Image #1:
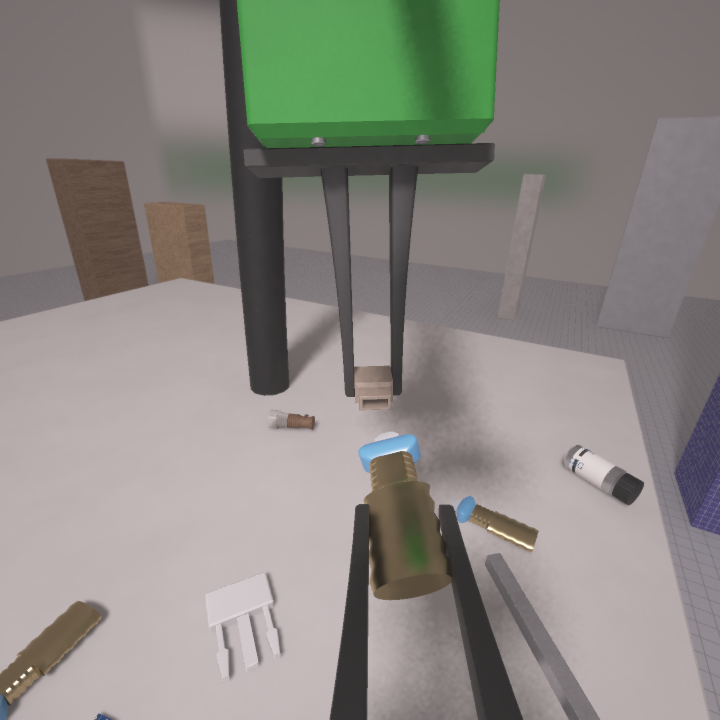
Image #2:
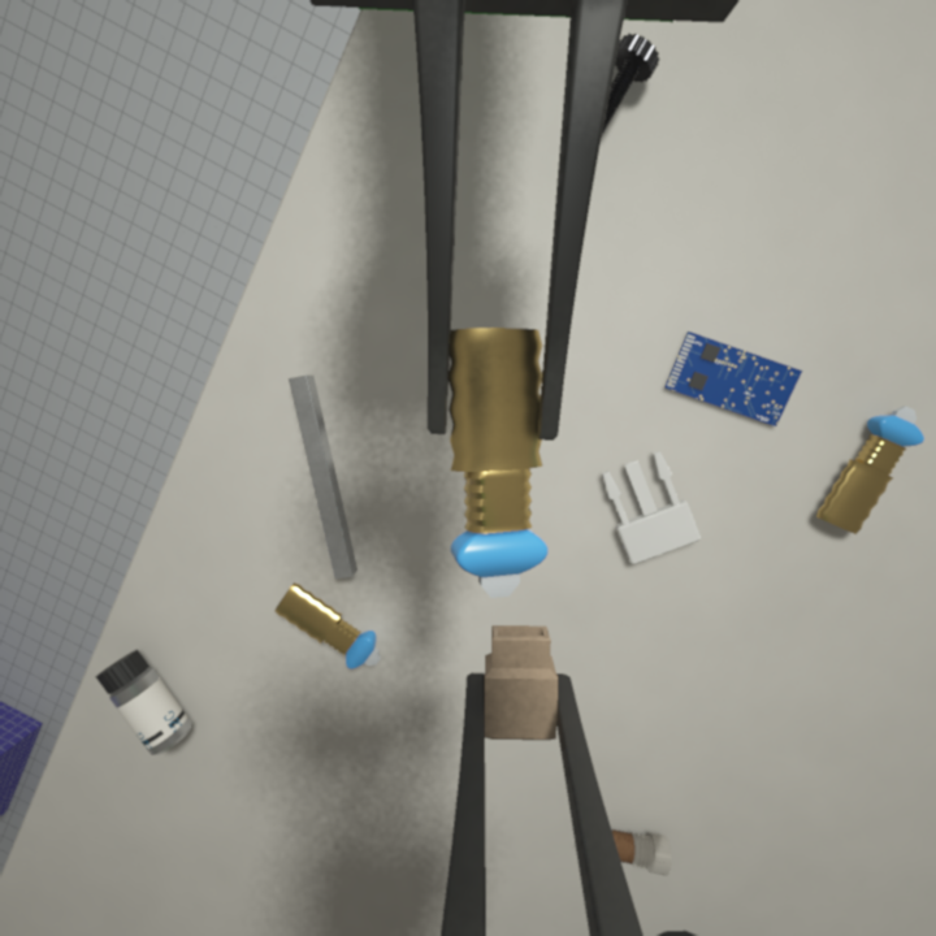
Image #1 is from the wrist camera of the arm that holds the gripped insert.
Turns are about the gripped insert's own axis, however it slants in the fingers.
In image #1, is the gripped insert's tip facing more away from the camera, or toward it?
Away
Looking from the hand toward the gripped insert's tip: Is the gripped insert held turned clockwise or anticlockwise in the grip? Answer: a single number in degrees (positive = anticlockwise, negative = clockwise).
14
